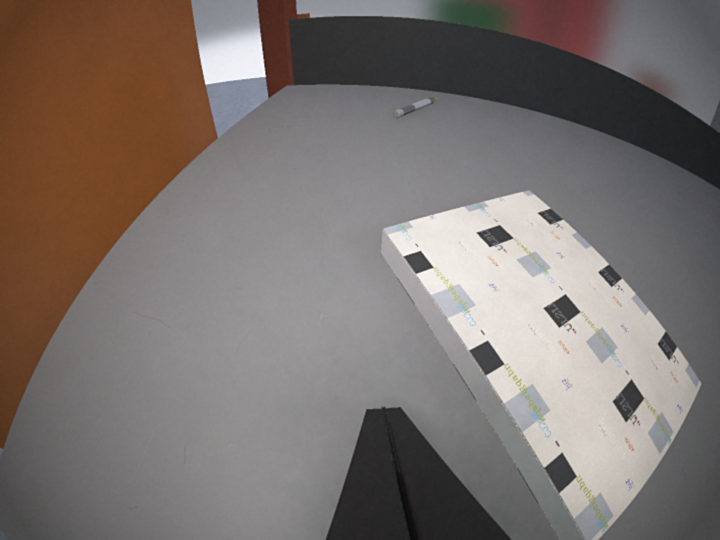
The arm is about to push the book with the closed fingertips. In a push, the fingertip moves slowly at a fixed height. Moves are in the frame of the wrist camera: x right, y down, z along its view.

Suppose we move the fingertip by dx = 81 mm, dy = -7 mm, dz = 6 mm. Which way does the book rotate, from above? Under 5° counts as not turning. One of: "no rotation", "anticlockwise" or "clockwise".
anticlockwise

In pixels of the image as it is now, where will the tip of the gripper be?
[555, 379]

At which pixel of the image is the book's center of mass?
[561, 324]

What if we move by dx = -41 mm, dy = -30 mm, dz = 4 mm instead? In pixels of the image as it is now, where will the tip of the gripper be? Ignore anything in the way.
[275, 342]

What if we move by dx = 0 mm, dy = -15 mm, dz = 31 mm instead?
[379, 360]

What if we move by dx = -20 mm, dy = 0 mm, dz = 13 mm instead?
[333, 406]

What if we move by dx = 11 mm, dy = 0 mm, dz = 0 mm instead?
[410, 418]
